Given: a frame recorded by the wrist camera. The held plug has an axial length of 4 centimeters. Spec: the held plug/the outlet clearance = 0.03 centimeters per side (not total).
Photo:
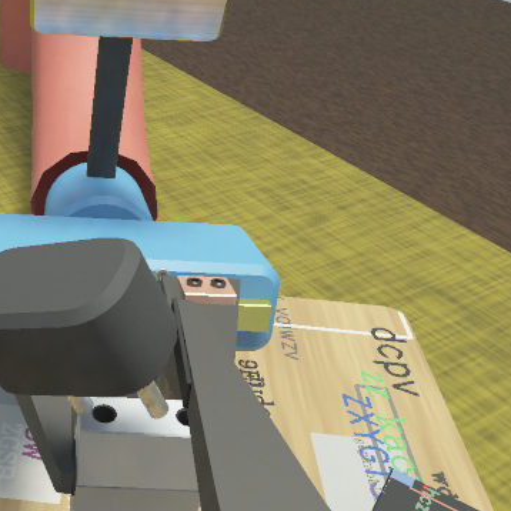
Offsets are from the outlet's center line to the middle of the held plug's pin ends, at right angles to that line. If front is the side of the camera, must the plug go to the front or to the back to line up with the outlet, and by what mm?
To the back, 4.9 mm.
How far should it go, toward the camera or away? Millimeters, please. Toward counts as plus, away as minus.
-4.9 mm
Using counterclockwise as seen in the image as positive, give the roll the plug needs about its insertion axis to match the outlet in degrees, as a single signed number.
26
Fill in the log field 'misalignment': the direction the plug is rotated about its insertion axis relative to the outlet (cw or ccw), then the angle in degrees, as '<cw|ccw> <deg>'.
cw 26
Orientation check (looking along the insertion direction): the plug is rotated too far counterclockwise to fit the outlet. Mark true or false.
False
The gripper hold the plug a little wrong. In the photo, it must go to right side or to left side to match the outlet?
Right side
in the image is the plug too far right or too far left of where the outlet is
too far left
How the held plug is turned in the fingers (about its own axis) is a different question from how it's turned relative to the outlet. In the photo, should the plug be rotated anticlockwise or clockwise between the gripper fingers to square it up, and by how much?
It should be rotated 26° anticlockwise between the fingers.
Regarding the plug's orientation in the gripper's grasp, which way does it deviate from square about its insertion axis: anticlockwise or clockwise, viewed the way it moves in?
Clockwise
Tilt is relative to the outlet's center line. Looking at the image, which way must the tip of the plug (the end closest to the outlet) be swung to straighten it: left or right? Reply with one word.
left
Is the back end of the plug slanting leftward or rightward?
It slants leftward.
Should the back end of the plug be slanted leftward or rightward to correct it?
It should be slanted rightward.
